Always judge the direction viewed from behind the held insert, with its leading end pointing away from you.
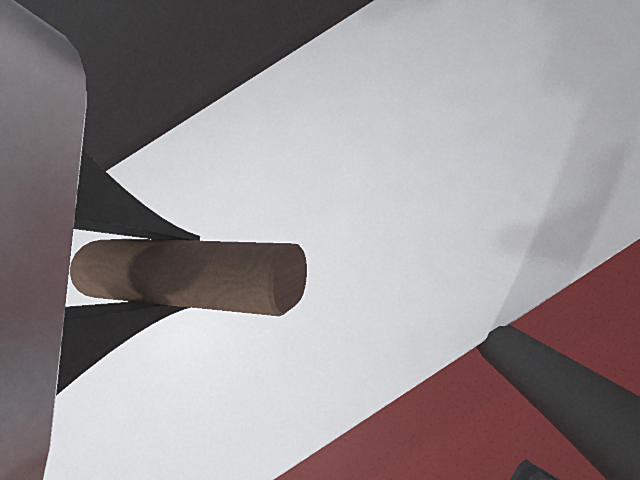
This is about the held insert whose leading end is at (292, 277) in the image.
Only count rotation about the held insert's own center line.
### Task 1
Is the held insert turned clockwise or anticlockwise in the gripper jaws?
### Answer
Clockwise
